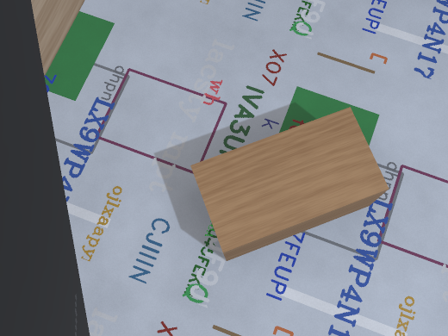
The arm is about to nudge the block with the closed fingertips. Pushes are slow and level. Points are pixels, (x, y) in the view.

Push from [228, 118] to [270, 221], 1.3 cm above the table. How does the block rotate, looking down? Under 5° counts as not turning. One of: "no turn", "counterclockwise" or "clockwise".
counterclockwise
